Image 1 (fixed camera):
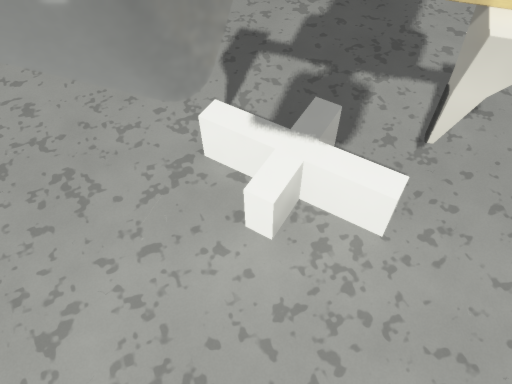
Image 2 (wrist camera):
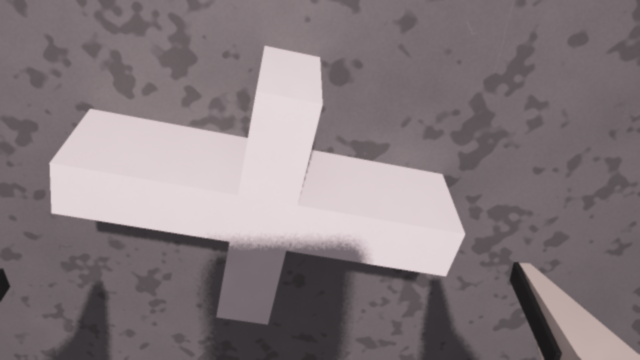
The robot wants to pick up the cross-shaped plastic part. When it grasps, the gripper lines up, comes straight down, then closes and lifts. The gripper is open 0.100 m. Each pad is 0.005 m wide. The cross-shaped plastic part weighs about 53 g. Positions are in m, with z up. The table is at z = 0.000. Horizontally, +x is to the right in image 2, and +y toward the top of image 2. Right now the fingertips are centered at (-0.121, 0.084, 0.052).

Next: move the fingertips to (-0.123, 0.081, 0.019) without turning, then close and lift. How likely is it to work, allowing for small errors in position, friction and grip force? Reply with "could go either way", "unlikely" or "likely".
could go either way

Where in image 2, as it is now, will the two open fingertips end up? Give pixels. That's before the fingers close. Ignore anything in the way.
(64, 194) and (461, 190)

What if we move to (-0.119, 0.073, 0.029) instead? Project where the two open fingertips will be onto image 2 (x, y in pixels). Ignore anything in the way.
(74, 246) and (485, 241)

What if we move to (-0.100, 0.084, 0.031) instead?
(141, 213) and (574, 208)
